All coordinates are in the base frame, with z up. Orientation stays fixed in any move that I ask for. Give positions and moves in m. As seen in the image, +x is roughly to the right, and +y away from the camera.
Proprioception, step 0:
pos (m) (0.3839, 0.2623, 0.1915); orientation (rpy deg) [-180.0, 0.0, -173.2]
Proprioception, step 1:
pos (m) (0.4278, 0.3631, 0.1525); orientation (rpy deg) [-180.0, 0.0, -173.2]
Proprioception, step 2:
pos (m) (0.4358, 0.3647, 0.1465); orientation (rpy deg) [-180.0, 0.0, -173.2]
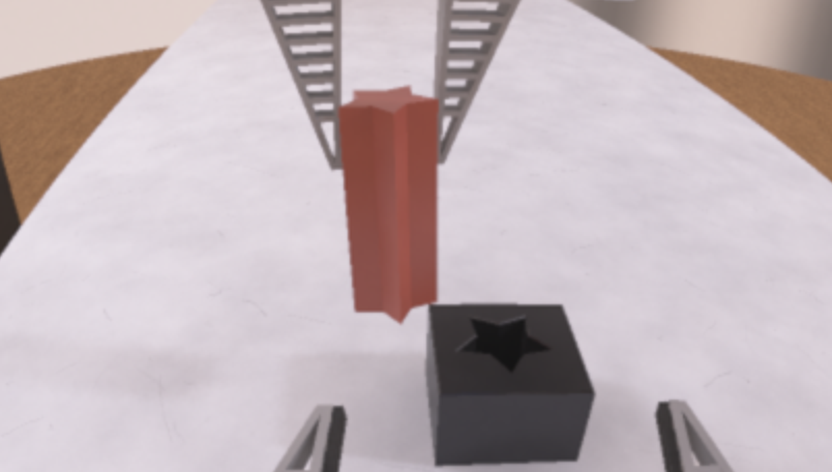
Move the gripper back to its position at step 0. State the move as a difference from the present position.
(-0.0519, -0.1024, 0.0450)

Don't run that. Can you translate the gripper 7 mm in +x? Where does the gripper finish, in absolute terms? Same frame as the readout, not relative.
(0.4428, 0.3647, 0.1465)
